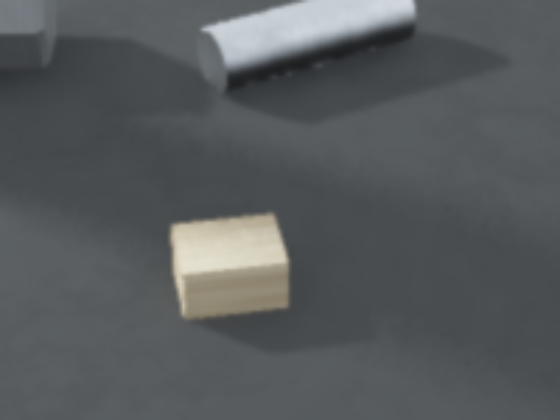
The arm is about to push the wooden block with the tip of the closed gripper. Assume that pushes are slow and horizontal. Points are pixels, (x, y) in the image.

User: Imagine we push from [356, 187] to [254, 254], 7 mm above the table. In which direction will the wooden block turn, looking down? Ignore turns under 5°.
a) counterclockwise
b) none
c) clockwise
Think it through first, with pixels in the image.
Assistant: In the image, it goes mostly left.
The center of mass is at [229, 266]. Projected to the push's height, it's at [230, 270].
The push's line passes through the center of mass.
Pushing left, through the center of mass, slides it with almost no turn.
Answer: b
